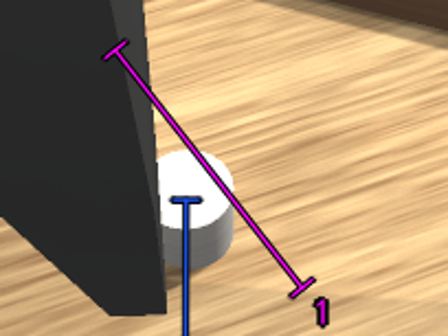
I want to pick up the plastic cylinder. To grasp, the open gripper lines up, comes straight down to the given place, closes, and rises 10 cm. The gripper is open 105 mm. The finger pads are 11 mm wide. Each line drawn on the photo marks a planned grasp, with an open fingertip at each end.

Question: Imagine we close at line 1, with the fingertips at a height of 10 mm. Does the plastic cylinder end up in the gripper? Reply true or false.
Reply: false
